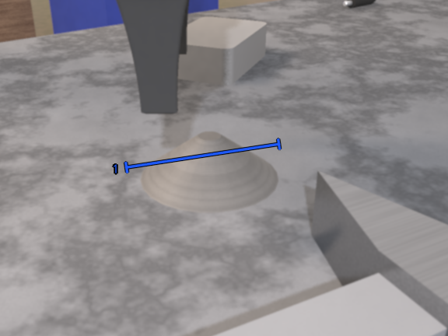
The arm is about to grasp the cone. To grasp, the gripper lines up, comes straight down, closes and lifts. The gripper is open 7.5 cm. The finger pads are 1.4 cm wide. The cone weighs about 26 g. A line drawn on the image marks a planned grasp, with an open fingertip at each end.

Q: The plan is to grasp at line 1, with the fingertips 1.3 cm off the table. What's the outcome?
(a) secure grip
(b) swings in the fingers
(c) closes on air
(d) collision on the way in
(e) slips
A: e
